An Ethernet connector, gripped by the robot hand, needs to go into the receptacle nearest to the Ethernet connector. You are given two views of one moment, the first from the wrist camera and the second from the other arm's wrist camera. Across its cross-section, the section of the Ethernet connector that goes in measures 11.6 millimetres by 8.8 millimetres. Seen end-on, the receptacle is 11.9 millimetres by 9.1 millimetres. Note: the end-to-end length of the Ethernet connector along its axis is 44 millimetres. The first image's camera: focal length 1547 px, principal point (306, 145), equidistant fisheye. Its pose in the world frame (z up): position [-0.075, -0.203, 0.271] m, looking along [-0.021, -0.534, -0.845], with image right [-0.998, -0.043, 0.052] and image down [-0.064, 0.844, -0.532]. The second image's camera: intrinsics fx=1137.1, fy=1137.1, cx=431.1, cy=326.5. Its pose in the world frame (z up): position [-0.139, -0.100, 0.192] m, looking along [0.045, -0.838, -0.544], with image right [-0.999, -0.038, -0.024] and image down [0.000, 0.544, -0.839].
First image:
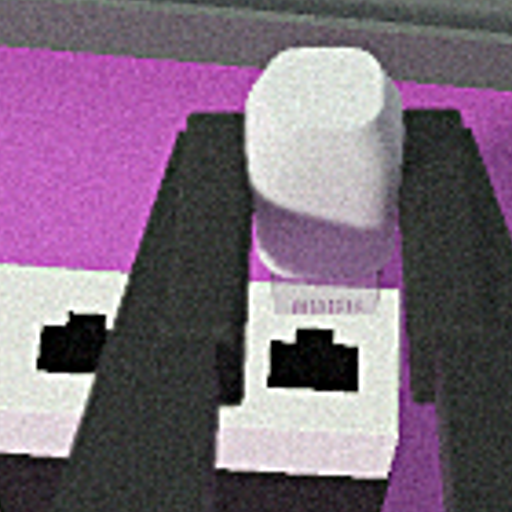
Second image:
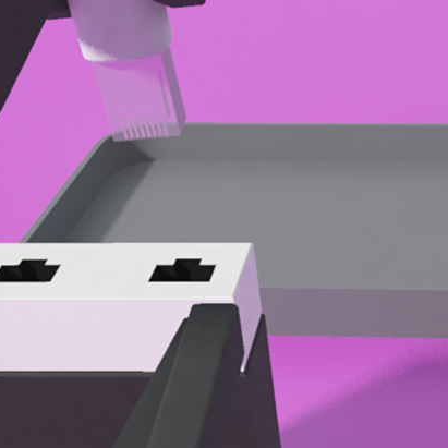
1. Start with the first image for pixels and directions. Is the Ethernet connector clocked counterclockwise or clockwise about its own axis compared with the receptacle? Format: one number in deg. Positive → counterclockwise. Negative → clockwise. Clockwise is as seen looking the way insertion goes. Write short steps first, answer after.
Across its tip, its midline runs from (275, 288) to (377, 287)
Matched to the receptacle, that would run from (275, 286) to (377, 289)
So it's rolled about 3° counterclockwise
=> +3
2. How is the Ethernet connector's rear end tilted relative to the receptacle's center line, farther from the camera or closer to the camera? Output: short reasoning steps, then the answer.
If it were straight, the Ethernet connector would be seen about 27° from end-on
It's seen about 24° from end-on
Its rear end leans 27 - 24 = 3° closer to the camera, so its tip points farther from the camera
=> Closer
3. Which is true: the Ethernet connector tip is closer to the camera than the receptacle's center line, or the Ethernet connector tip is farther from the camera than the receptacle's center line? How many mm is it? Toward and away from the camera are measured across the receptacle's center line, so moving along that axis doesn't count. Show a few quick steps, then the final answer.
The first image: tip at (326, 288), receptacle at (313, 366)
The second image: tip at (151, 130), receptacle at (182, 273)
Let g be the gap along the axis, d the offset away from the first image's camera, and s the offset to the right in the first image
s ≈ 0.2 mm
In the first image it looks 9.0 mm out along the axis: 0.41 g + 0.91 d = 9.0
In the second image it looks 25.2 mm out along the axis: 0.87 g + 0.45 d - 0.18 s = 25.2
Solving: g = 31.2 mm, d = -4.1 mm
=> Closer, 4.1 mm
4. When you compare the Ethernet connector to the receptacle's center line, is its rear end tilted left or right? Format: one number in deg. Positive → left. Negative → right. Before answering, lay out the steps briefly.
Tip at (326, 288)
30 mm back along its center line: (325, 162)
If it were straight, that would be at (346, 146)
The difference has a component of 18.7 px left
At about 10.45 px/mm, that's 18.7 / 10.45 = 1.8 mm
Its rear end leans asin(1.8 / 30) = 3° that way, so its tip points right
=> +3
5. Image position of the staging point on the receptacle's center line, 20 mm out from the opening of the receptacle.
(322, 298)
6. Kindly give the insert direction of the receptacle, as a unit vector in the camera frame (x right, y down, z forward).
[-0.05, 0.53, 0.85]
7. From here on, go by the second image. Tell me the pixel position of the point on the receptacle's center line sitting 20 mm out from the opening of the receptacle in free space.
(166, 177)
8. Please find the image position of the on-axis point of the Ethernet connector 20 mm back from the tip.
(121, 19)
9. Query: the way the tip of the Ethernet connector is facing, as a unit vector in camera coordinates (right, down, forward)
[0.09, 0.80, 0.59]
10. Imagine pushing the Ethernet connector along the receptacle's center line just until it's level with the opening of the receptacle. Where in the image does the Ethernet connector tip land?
(177, 284)
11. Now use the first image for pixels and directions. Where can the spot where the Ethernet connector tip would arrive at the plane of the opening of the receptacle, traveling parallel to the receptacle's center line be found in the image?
(311, 395)
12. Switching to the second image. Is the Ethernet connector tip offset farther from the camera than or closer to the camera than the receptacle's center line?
Closer
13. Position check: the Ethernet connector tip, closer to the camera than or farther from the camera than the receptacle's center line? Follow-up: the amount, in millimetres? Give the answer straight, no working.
Closer, 3.9 mm
